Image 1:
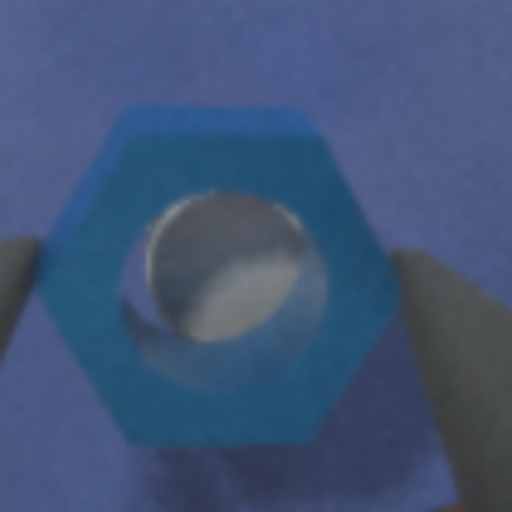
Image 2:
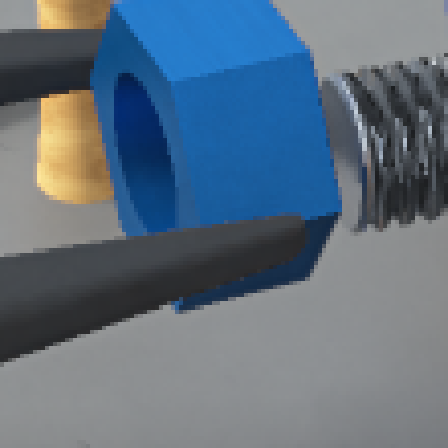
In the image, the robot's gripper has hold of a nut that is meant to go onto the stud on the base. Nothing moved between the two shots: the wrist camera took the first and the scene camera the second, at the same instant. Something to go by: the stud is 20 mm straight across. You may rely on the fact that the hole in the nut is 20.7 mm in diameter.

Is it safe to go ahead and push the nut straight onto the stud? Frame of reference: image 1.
Not yet. Tilt the nut's back end 6° left, pivoting on its leading end. Move the nut 2.3 mm right and 3.8 mm down in the image. Then slide it straight on.
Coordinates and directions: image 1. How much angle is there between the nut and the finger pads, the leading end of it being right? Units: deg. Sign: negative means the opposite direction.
-6
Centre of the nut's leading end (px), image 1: (208, 250)
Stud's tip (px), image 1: (229, 269)
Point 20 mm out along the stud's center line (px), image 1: (228, 320)
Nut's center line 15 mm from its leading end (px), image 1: (222, 288)
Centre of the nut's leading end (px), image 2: (279, 126)
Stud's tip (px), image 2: (337, 154)
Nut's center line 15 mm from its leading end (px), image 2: (160, 155)
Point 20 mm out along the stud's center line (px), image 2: (174, 182)
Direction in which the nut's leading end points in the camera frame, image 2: [0.93, -0.23, 0.30]
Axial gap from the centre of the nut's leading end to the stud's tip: 6.4 mm
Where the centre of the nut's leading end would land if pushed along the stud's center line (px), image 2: (331, 117)
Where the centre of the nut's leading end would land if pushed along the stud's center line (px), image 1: (209, 236)
